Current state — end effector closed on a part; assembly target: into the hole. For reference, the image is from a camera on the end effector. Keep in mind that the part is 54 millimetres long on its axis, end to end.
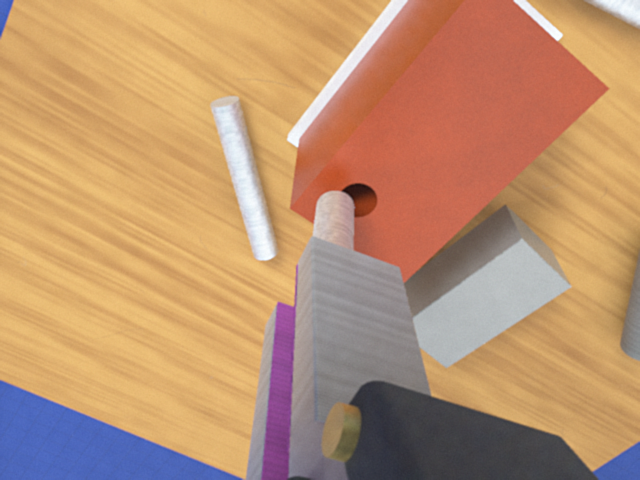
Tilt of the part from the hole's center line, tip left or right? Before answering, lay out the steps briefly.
Tip at [335, 207]
10 mm back along its center line: [333, 230]
If it were straight, that would be at [335, 231]
The difference has a component of 1.6 px left
At about 4.69 px/mm, that's 1.6 / 4.69 = 0.3 mm
Its rear end leans asin(0.3 / 10) = 2° that way, so its tip points right
=> right
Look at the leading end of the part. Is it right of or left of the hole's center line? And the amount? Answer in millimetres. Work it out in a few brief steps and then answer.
Tip at [335, 207], hole at [357, 200]
Gap along the axis ≈ 7.2 mm
Pushed straight in, it lands at [335, 192]
Its miss has a component of 22.0 px left
Scale that way ≈ 4.2 px/mm
Offset = 22.0 / 4.2 = 5.2 mm
=> left, 5.2 mm
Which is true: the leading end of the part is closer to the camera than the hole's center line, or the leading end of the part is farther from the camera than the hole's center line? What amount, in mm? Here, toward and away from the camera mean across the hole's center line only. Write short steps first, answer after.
Tip at [335, 207], hole at [357, 200]
Gap along the axis ≈ 7.2 mm
Pushed straight in, it lands at [335, 192]
Its miss has a component of 9.0 px closer to the camera
Scale that way ≈ 3.67 px/mm
Offset = 9.0 / 3.67 = 2.5 mm
=> closer, 2.5 mm
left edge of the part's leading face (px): [316, 207]
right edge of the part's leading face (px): [354, 207]
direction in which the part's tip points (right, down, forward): [0.06, -0.55, 0.84]
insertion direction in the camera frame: [0.02, -0.55, 0.83]
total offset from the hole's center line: 5.8 mm
